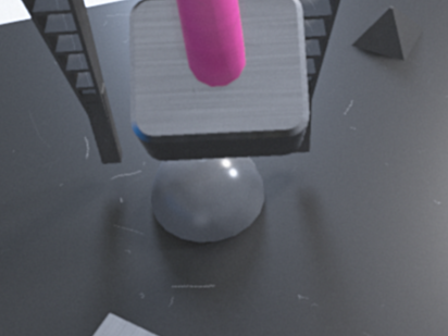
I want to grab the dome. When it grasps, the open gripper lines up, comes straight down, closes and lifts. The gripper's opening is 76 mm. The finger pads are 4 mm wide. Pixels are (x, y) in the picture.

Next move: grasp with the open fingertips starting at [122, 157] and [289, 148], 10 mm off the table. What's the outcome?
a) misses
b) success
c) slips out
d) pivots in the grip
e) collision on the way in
c
